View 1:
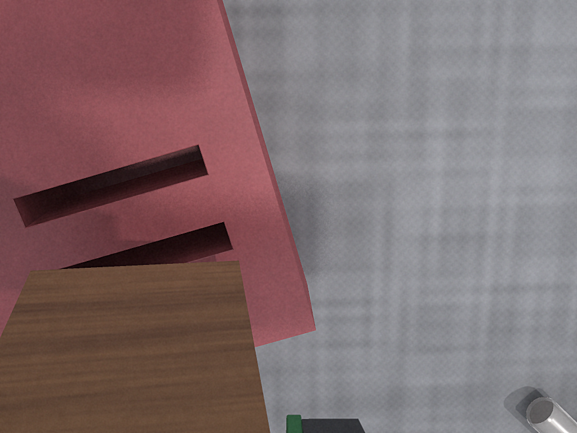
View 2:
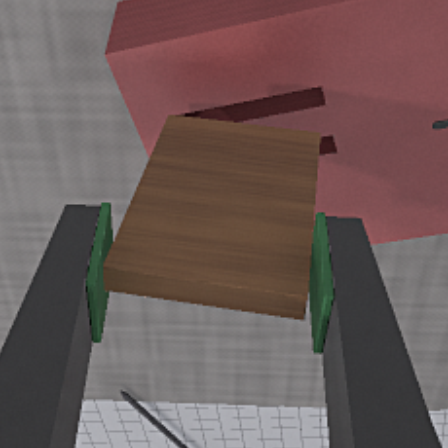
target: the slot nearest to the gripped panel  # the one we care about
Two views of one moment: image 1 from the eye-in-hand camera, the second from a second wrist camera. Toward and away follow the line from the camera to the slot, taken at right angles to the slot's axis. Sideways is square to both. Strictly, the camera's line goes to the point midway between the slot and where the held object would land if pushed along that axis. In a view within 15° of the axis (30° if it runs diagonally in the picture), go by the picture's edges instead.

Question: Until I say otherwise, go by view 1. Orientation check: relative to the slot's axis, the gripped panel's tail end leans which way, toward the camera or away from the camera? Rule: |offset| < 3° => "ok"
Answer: Away
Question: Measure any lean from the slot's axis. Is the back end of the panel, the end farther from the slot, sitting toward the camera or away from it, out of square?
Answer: Away from it
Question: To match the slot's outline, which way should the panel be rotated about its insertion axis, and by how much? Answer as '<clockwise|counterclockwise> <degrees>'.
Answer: counterclockwise 17
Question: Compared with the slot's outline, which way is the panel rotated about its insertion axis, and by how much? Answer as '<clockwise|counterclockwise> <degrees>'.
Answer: clockwise 17
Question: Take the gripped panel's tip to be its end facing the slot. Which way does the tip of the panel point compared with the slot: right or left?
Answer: Left
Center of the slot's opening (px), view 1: (139, 261)
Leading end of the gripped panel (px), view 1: (138, 278)
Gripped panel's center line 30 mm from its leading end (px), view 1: (126, 380)
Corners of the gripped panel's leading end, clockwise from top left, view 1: (30, 270), (238, 260), (238, 285), (35, 297)
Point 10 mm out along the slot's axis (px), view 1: (128, 279)
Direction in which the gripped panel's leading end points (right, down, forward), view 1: [-0.17, -0.42, 0.89]
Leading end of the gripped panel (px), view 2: (242, 133)
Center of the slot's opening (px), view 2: (250, 110)
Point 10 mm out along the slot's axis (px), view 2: (250, 134)
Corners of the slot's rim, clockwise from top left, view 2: (176, 115), (321, 86), (326, 105), (182, 133)
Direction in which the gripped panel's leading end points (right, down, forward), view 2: [0.18, -0.49, 0.85]
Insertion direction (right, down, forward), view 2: [0.05, -0.64, 0.77]
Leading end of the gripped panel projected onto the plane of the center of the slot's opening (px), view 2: (243, 110)
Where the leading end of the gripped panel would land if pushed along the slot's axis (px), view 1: (148, 261)
